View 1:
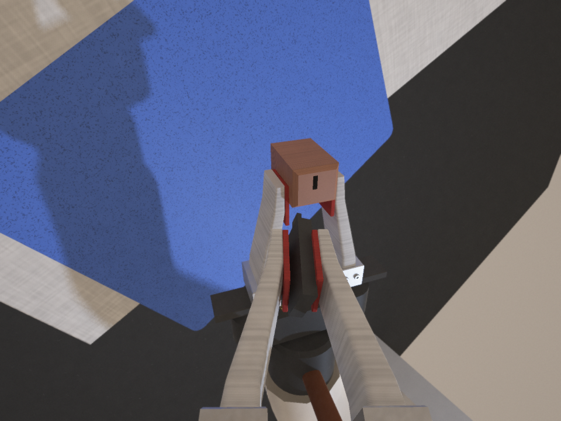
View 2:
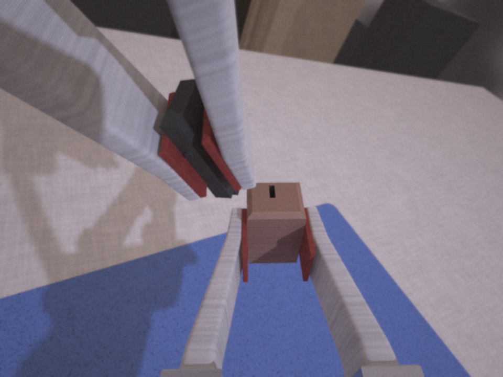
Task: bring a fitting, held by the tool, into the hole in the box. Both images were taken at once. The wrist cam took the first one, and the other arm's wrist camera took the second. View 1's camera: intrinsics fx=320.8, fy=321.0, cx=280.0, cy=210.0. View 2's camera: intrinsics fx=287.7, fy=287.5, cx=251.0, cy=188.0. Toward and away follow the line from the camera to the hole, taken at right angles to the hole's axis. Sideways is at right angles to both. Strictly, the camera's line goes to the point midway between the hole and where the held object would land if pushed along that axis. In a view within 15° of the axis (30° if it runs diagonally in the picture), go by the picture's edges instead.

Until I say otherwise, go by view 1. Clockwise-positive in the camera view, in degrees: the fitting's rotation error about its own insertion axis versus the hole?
16°
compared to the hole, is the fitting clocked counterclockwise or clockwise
clockwise
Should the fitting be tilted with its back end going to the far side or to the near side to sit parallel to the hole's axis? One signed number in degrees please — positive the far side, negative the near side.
-1
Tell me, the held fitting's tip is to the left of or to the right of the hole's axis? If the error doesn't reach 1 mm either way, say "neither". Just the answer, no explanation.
Left
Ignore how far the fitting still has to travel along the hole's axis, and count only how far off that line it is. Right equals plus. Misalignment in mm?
-17.3 mm
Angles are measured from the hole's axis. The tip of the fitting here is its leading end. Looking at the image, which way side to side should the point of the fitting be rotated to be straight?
Left
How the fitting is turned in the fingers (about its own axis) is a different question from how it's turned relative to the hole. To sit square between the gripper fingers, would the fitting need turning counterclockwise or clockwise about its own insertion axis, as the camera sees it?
Counterclockwise
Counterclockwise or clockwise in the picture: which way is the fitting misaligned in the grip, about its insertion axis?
clockwise
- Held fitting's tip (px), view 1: (296, 218)
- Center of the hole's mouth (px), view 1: (315, 182)
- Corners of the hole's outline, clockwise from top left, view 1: (313, 176), (318, 175), (317, 189), (312, 189)
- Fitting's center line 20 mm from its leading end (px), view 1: (298, 252)
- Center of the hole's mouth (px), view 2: (272, 191)
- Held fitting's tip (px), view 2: (237, 187)
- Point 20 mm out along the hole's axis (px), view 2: (274, 156)
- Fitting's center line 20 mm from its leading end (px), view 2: (217, 157)
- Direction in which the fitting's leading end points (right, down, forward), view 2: [0.30, 0.49, 0.82]
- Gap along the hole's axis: 12.8 mm
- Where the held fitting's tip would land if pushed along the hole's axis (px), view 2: (238, 208)
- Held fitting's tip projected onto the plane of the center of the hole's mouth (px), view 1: (287, 204)
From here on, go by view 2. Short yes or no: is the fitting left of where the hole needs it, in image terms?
Yes
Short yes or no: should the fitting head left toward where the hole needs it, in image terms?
No
